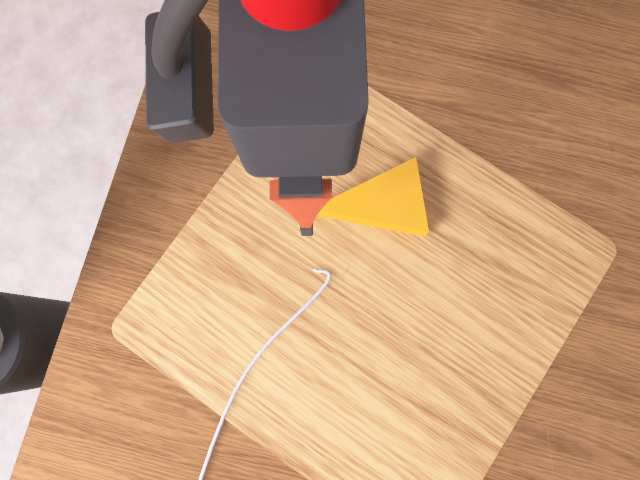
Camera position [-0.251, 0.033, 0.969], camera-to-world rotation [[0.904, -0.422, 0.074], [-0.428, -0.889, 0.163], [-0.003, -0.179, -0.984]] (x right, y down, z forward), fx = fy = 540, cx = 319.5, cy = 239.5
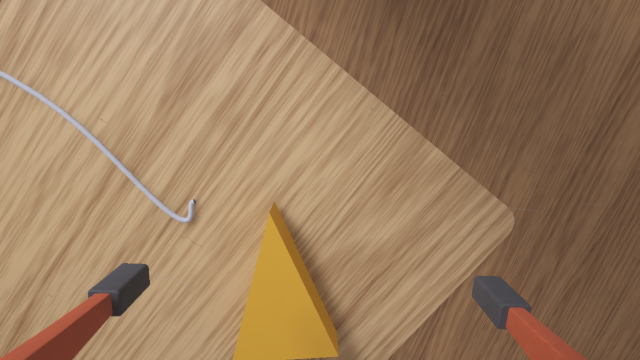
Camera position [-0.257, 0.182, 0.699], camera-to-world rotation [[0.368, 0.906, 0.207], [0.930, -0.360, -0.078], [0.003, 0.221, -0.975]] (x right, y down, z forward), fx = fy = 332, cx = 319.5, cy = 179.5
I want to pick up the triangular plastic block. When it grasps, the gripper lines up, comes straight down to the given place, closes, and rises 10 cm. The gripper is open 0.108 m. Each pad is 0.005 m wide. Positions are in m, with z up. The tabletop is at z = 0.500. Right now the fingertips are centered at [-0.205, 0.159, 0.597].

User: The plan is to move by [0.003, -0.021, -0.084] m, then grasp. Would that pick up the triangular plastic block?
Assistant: Yes

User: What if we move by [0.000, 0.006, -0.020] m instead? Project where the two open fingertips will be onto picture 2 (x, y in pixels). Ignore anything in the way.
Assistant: [188, 243] and [462, 253]

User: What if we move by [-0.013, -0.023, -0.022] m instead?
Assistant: [108, 238] and [382, 248]
